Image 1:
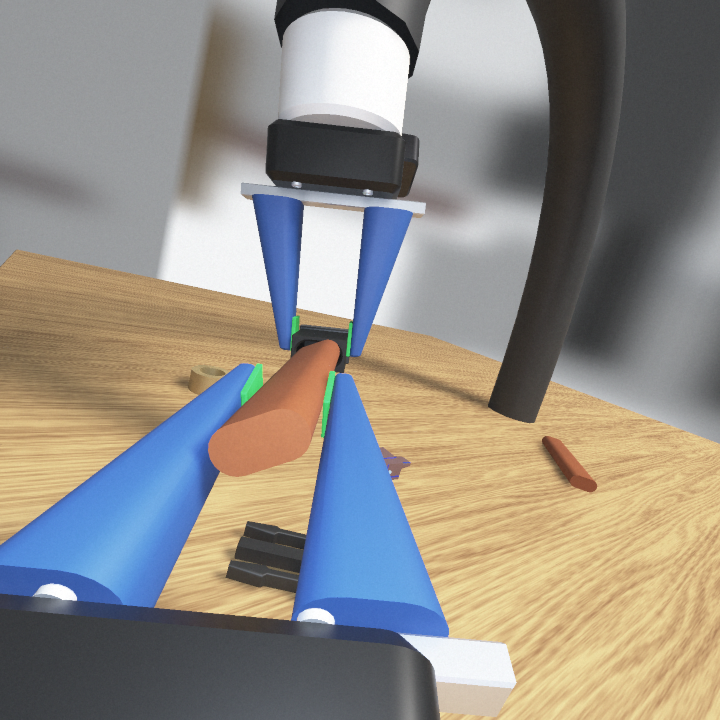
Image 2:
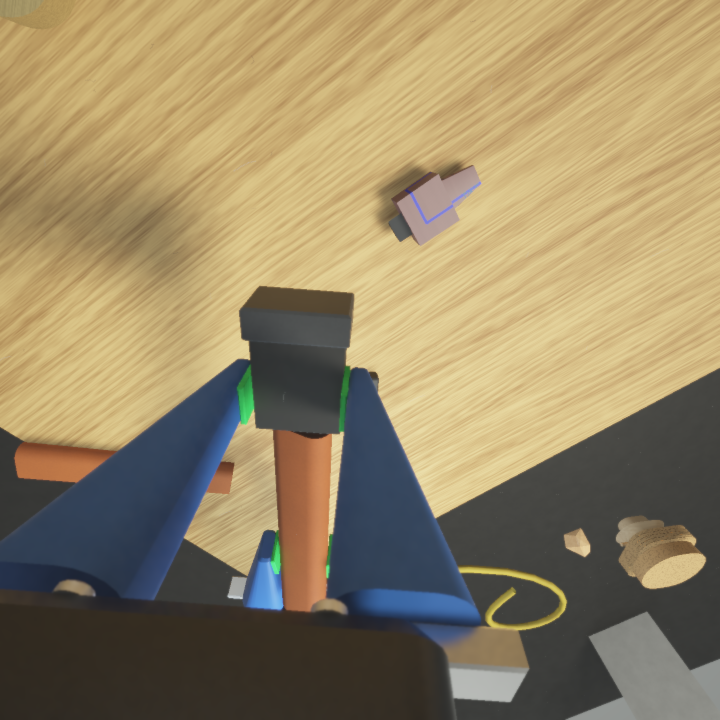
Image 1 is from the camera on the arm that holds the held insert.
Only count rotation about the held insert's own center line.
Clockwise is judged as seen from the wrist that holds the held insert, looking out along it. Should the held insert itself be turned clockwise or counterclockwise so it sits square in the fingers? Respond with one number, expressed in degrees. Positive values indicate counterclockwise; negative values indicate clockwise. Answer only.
-25
